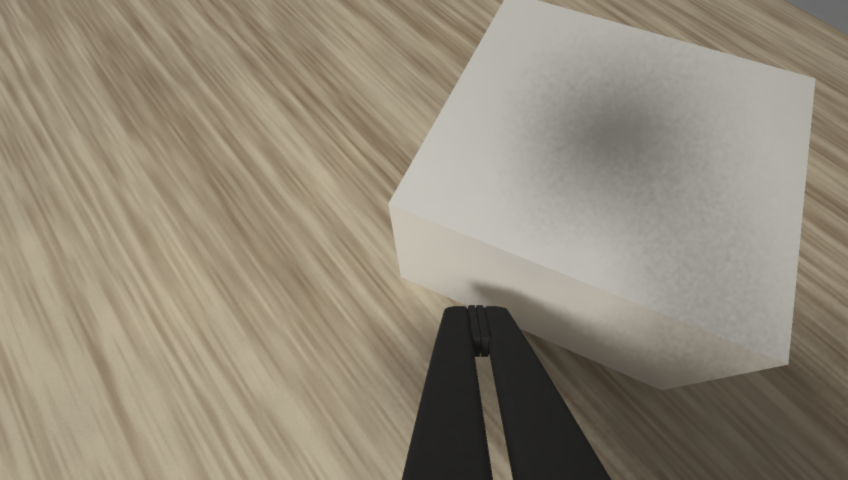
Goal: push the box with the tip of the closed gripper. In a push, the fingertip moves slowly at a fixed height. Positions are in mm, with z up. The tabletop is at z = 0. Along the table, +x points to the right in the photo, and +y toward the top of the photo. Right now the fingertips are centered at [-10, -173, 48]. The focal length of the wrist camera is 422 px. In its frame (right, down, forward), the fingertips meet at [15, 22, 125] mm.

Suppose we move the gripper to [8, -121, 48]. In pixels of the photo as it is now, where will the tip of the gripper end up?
[518, 167]

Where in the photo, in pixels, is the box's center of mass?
[584, 189]

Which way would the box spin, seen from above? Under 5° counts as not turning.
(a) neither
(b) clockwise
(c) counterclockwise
b
